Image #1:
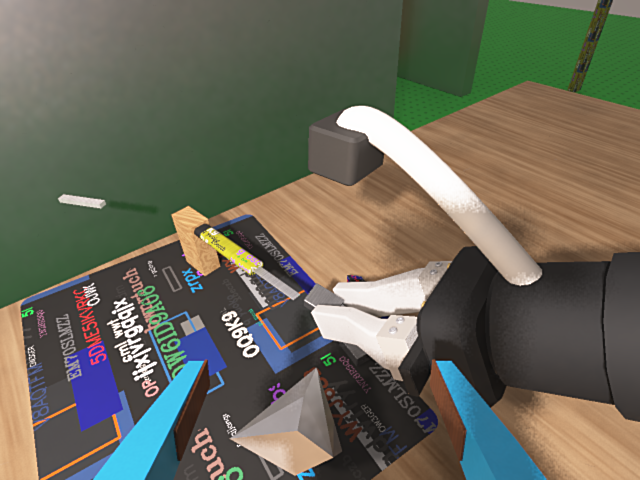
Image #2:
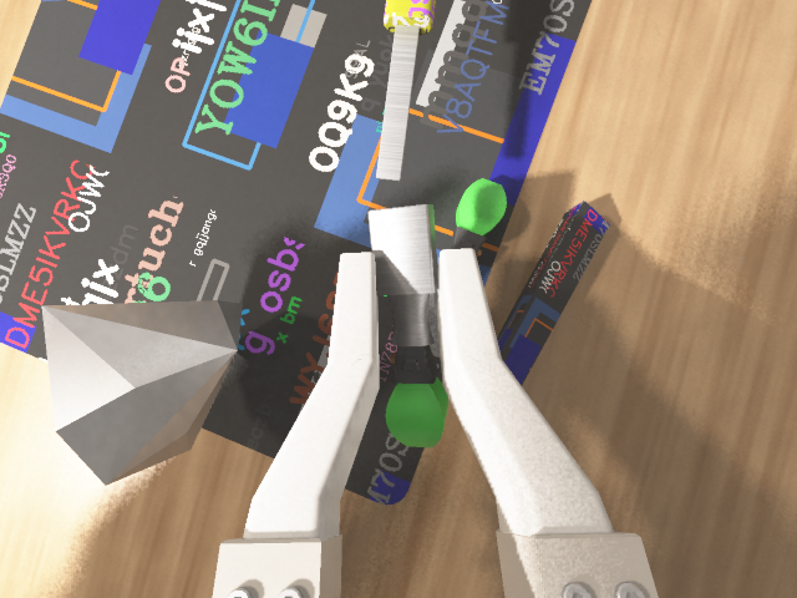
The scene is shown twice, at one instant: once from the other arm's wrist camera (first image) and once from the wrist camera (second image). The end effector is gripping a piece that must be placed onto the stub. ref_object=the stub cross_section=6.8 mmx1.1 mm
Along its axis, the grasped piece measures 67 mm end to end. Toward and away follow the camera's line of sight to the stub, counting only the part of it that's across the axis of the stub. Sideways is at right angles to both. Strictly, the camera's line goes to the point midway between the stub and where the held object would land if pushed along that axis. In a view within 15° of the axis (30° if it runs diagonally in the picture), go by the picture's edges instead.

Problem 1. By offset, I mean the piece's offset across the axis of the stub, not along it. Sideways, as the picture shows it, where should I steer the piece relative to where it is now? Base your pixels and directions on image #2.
Further left

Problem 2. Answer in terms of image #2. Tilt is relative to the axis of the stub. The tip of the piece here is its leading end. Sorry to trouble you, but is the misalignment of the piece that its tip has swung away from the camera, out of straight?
No

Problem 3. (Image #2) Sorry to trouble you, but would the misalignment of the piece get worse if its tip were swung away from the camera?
No

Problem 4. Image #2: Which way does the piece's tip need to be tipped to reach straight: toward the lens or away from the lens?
Away from the lens, by 13.1°.

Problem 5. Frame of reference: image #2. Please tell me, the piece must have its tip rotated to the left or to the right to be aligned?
To the right.

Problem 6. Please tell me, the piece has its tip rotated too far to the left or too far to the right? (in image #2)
Too far to the left.

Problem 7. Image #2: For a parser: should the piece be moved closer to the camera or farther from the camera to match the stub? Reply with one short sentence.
It should be moved farther from the camera.

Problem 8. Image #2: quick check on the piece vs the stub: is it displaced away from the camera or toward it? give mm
toward the camera, 5.7 mm

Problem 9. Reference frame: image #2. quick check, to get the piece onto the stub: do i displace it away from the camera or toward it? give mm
away from the camera, 5.7 mm
